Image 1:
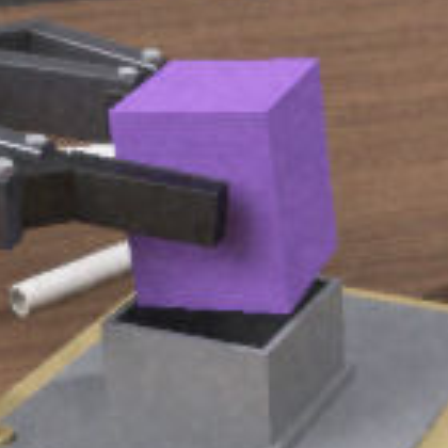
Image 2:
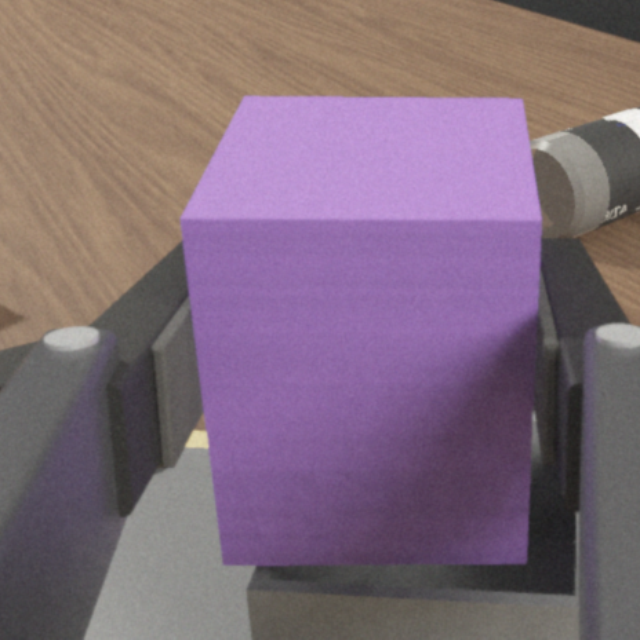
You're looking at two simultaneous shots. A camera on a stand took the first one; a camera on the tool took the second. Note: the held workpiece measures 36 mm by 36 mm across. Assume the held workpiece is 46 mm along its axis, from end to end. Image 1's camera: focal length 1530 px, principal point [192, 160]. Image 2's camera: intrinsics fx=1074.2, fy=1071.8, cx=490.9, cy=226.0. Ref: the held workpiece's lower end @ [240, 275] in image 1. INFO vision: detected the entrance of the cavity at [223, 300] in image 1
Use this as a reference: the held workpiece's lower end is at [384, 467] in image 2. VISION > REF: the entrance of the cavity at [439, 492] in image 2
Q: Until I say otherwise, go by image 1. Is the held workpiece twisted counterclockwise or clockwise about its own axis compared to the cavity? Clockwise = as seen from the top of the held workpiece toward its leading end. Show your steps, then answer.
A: Across its leading end, its midline runs from [168, 272] to [314, 278]
Matched to the cavity, that would run from [171, 268] to [311, 282]
So it's rolled about 6° counterclockwise
Final answer: counterclockwise
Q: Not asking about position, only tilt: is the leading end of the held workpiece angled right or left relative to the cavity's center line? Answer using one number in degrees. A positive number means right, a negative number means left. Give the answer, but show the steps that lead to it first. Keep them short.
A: Leading end at [240, 275]
30 mm back along its center line: [224, 152]
If it were straight, that would be at [234, 152]
The difference has a component of 9.9 px left
At about 4.49 px/mm, that's 9.9 / 4.49 = 2.2 mm
Its top leans asin(2.2 / 30) = 4° that way, so its leading end points right
Final answer: 4
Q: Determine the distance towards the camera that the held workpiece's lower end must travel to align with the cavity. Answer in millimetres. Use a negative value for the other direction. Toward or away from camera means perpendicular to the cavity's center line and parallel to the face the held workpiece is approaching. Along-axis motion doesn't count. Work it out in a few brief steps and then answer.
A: Image 1: leading end at [240, 275], cavity at [223, 300]
Image 2: leading end at [384, 467], cavity at [439, 492]
Let g be the gap along the axis, d the offset away from image 1's camera, and s the offset to the right in image 1
s ≈ 4.0 mm
In image 1 it looks 5.6 mm out along the axis: 0.9 g + 0.43 d = 5.6
In image 2 it looks -7.2 mm across the axis (right is positive): -0.94 d - 0.34 s = -7.2
Solving: g = 3.3 mm, d = 6.2 mm
Final answer: 6.2
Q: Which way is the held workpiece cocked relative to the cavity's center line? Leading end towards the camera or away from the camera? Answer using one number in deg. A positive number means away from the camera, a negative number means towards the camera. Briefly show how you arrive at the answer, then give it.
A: Leading end at [240, 275]
30 mm back along its center line: [224, 152]
If it were straight, that would be at [234, 152]
The difference has a component of 0.3 px away from the camera
At about 1.52 px/mm, that's 0.3 / 1.52 = 0.2 mm
Its top leans asin(0.2 / 30) = 0° that way
Final answer: 0
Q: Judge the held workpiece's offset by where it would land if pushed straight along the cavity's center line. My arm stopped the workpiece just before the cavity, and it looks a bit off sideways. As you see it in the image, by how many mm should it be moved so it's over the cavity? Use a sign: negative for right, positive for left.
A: +4.0 mm
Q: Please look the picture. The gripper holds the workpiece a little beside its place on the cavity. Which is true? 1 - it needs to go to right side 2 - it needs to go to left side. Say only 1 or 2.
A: 2
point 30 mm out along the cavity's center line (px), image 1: [217, 176]
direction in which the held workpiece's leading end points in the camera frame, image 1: [0.13, 0.93, 0.33]
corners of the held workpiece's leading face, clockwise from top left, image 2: [270, 389], [512, 389], [526, 564], [222, 566]
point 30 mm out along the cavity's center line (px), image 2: [433, 291]
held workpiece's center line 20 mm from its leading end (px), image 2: [380, 341]
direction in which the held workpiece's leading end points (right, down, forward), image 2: [-0.02, 0.89, 0.45]
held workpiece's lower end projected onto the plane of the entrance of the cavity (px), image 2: [385, 487]
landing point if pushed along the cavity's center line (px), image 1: [240, 288]
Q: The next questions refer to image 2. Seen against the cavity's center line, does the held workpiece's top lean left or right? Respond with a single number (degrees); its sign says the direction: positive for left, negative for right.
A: -1
